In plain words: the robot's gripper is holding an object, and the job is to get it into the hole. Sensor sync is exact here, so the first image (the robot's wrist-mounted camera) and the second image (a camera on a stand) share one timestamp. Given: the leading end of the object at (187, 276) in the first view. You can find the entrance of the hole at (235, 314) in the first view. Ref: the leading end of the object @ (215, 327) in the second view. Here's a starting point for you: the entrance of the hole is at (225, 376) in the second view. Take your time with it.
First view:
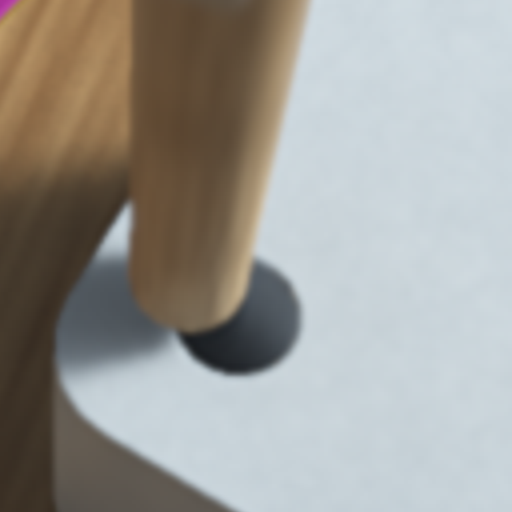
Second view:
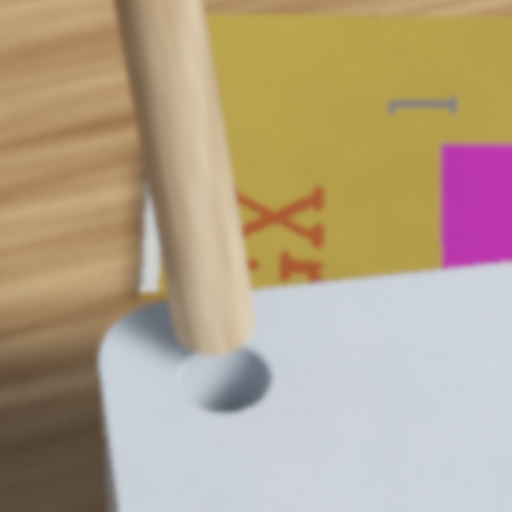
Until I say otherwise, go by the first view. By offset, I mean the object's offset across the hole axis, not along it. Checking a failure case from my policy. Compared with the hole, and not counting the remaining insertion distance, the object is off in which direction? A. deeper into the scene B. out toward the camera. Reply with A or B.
A
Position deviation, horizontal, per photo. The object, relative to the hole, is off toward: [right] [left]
Left
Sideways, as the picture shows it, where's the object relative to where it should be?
Too far left
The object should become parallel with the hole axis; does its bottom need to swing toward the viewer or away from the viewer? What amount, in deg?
5.6° toward
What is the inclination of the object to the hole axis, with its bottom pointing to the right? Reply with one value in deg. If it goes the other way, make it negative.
0.7
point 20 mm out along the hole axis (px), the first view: (260, 214)
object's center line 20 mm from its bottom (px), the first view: (197, 193)
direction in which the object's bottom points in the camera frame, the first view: [0.06, 0.39, 0.92]
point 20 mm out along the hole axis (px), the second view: (222, 261)
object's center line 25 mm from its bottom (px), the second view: (190, 187)
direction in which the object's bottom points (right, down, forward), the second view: [0.08, 0.71, 0.70]
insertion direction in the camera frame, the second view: [-0.02, 0.73, 0.68]
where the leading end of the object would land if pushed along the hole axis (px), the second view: (215, 348)
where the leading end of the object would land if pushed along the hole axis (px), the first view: (184, 293)
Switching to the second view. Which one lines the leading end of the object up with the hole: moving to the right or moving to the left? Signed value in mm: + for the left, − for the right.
-1.0
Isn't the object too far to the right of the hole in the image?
No
